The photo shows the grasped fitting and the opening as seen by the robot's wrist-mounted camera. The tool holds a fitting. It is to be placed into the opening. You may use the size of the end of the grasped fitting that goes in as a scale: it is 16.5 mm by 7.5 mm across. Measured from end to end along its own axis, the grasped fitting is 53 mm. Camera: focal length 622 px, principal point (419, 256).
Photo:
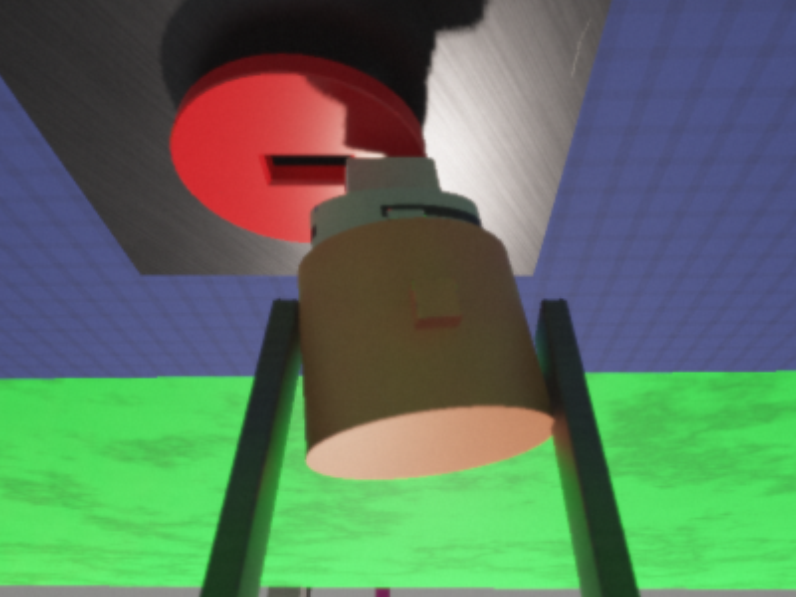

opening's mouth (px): (309, 170)
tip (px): (388, 170)
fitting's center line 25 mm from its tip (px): (406, 280)
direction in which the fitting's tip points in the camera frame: [-0.15, -0.81, 0.57]
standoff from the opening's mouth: 3.1 mm
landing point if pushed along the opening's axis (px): (389, 158)
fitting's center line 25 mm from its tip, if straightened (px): (384, 283)

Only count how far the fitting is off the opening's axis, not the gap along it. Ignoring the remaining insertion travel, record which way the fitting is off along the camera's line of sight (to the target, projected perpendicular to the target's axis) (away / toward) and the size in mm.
Toward, 5.9 mm

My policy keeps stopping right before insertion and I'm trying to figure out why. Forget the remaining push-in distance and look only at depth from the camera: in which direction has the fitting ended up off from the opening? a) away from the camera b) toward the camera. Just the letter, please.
b

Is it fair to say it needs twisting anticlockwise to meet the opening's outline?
Yes

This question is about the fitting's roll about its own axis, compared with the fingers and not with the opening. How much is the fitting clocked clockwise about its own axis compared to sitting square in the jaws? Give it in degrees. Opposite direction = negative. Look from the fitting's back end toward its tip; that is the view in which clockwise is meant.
8

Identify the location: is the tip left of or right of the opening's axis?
right

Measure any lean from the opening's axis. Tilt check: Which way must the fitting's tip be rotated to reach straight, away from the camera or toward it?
The tip must be rotated 3° toward the camera.

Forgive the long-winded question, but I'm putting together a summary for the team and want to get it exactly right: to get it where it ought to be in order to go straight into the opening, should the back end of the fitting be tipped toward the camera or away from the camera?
Away

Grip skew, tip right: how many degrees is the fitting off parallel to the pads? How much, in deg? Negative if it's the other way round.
-9
